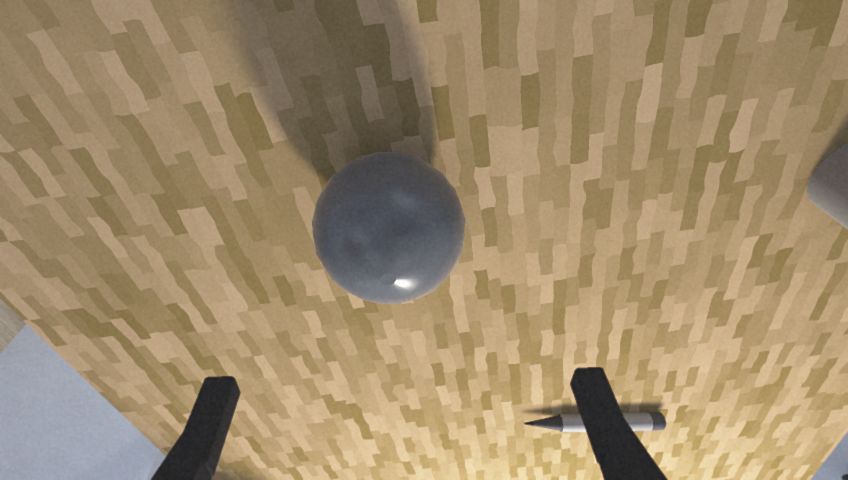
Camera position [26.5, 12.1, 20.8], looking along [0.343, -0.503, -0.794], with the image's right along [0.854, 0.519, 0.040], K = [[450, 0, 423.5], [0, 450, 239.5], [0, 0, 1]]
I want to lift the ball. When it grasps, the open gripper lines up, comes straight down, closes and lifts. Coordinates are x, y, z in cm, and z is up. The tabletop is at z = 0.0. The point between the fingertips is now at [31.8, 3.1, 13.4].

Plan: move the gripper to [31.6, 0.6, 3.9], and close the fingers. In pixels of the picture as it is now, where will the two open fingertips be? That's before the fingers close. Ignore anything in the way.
[274, 235] and [469, 232]

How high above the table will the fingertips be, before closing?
3.9 cm

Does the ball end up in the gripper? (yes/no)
yes

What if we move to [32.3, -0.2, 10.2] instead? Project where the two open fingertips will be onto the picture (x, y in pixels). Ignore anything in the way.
[249, 360] and [494, 355]

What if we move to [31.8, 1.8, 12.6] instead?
[232, 384] and [533, 377]

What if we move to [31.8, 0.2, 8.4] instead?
[252, 312] and [483, 307]

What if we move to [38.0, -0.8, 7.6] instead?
[382, 359] and [576, 354]
